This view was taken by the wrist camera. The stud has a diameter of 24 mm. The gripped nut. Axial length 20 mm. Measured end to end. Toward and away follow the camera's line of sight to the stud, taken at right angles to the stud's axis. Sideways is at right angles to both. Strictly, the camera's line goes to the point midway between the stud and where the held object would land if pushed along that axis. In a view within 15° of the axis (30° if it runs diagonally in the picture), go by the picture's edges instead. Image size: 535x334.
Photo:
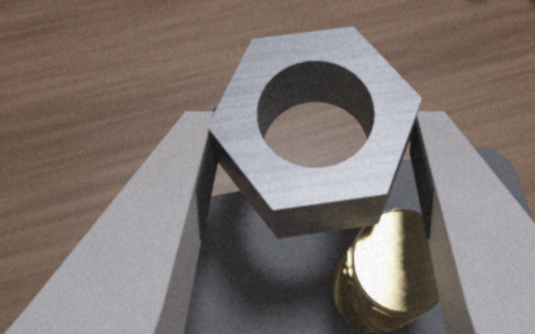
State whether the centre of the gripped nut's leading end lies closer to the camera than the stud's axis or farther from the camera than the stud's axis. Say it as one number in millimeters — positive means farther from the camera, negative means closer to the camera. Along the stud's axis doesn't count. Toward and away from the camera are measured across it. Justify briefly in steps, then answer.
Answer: Leading end at [315, 150], stud at [403, 260]
Gap along the axis ≈ 3.7 mm
Pushed straight on, it lands at [314, 155]
Its miss has a component of 47.0 px farther from the camera
Scale that way ≈ 4.27 px/mm
Offset = 47.0 / 4.27 = 11.0 mm
Answer: +11.0
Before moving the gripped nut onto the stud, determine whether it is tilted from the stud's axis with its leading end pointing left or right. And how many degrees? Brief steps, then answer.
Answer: Leading end at [315, 150]
20 mm back along its center line: [315, 113]
If it were straight, that would be at [324, 119]
The difference has a component of 10.4 px left
At about 4.86 px/mm, that's 10.4 / 4.86 = 2.1 mm
Its back end leans asin(2.1 / 20) = 6° that way, so its leading end points right
Answer: right, 6 degrees
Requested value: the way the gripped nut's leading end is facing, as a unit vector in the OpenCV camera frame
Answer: [0.00, 0.49, 0.87]
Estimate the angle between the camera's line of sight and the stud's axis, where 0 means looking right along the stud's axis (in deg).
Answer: 15 degrees
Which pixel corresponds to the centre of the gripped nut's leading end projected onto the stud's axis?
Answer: [406, 257]
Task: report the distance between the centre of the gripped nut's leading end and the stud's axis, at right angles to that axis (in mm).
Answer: 30.9 mm
